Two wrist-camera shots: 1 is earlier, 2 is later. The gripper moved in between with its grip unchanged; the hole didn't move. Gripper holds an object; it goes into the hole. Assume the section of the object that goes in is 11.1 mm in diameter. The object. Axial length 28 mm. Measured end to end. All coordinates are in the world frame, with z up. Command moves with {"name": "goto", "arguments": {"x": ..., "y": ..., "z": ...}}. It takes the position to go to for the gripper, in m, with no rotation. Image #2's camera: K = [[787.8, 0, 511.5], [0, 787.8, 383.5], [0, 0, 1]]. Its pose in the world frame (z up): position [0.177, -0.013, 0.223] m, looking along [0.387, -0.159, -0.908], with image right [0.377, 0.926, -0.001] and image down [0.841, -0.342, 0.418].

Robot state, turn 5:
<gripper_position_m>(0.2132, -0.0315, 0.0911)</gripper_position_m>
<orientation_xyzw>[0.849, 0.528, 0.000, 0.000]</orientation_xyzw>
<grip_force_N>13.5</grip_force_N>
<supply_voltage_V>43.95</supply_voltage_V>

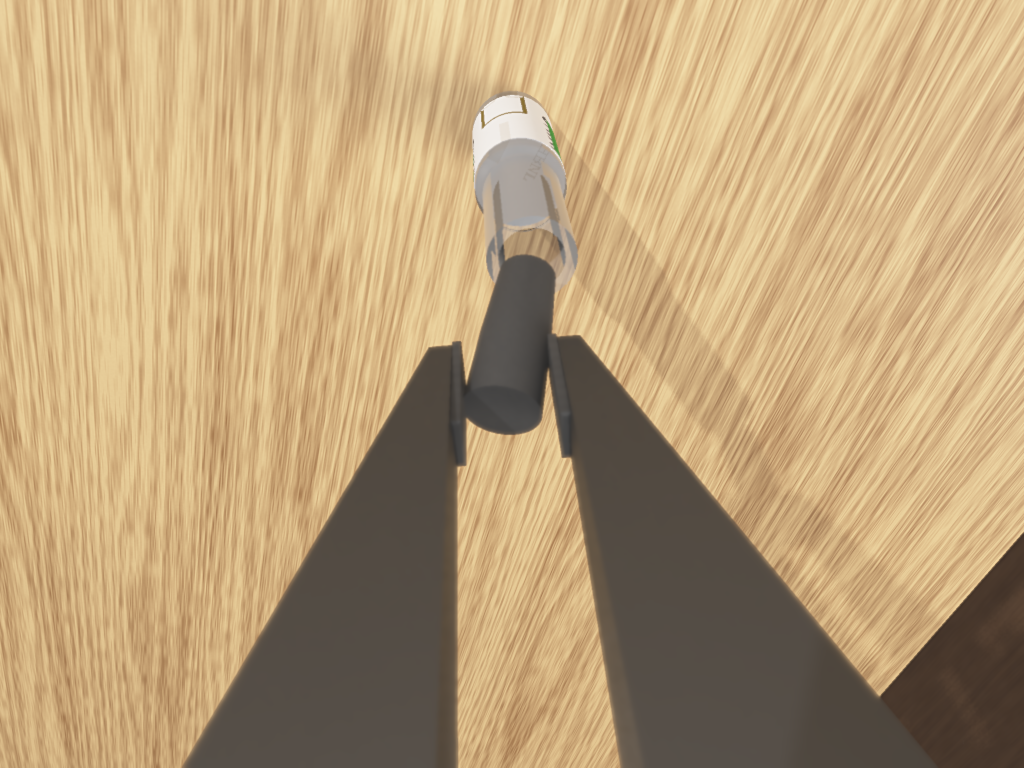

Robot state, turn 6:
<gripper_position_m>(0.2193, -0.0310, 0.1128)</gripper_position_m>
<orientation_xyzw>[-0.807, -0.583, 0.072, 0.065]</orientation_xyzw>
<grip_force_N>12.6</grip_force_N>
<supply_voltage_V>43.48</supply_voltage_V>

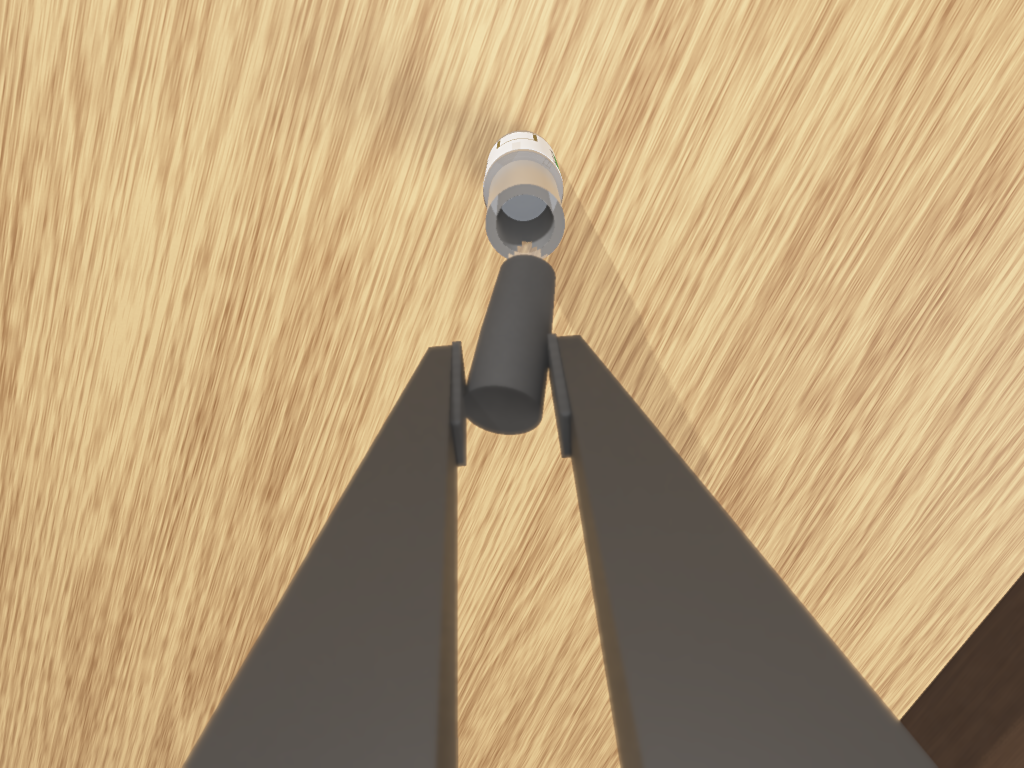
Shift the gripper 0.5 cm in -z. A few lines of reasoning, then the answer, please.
Now at (0.2193, -0.0310, 0.1128)
Move by (0.0000, 0.0000, -0.0050)
x: 0.2193 + 0.0000 = 0.2193
y: -0.0310 + 0.0000 = -0.0310
z: 0.1128 - 0.0050 = 0.1078
So: {"name": "goto", "arguments": {"x": 0.2193, "y": -0.0310, "z": 0.1078}}
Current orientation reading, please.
[-0.807, -0.583, 0.072, 0.065]
